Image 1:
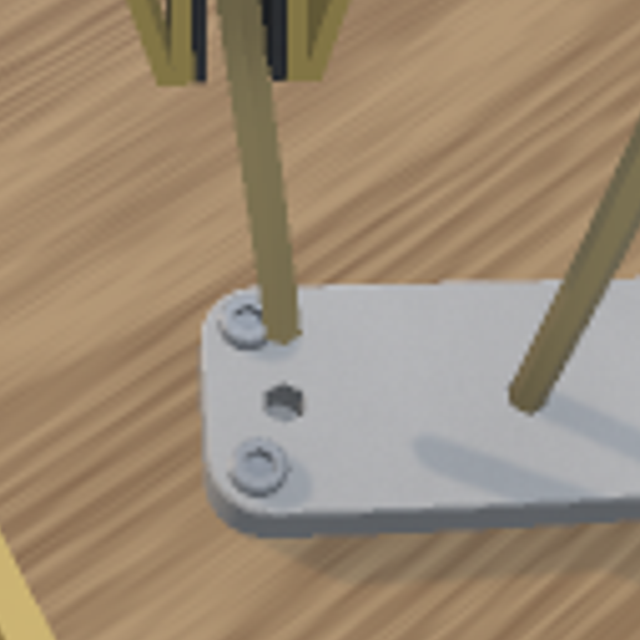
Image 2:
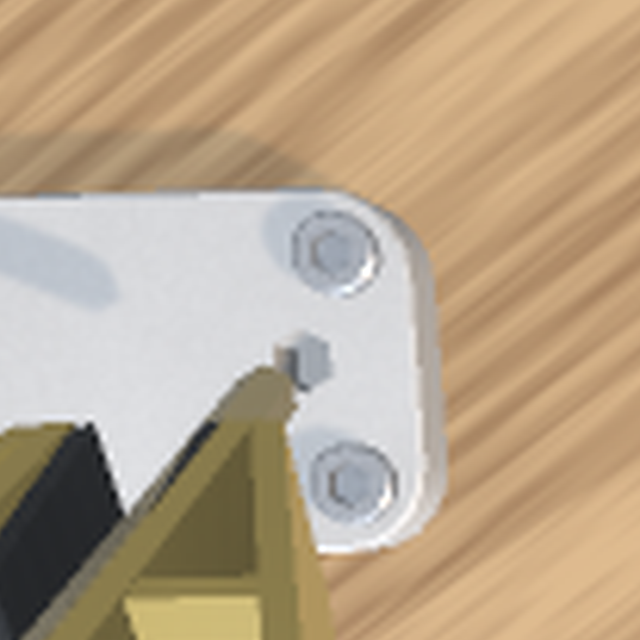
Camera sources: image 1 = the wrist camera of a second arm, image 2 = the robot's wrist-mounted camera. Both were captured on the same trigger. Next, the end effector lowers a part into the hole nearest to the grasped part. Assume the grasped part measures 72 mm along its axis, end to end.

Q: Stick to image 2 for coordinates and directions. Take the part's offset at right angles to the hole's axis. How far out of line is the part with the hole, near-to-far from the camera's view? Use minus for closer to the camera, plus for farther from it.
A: -1.7 mm
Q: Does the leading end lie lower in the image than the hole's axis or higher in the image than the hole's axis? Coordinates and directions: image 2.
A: lower
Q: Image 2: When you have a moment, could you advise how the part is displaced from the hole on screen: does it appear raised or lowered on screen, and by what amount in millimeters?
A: Lowered, 2.9 mm
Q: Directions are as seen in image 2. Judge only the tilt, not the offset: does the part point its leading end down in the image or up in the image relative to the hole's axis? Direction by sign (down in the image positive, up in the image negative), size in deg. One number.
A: -14
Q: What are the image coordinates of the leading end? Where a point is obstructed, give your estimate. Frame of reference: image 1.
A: (283, 331)
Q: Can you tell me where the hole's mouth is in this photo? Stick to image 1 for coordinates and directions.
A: (284, 403)
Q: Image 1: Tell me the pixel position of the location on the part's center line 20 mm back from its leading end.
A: (265, 193)
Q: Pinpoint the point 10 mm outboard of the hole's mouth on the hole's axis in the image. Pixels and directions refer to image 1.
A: (294, 362)
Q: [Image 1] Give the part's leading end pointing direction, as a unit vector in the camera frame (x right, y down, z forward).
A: [0.19, 0.75, 0.63]
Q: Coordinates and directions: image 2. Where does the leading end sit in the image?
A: (268, 393)
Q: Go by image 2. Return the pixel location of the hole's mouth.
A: (302, 361)
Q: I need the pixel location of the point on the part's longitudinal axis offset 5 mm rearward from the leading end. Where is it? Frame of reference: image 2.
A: (257, 408)
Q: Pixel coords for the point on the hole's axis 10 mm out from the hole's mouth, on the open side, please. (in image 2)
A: (254, 352)
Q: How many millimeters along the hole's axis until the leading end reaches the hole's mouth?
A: 11.1 mm
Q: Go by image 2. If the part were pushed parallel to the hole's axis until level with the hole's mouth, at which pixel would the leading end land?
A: (319, 400)
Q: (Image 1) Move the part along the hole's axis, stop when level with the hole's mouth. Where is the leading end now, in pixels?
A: (272, 378)
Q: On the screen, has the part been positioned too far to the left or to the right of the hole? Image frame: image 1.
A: It has been positioned too far to the left.
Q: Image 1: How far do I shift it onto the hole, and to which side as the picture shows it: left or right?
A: 2.0 mm to the right
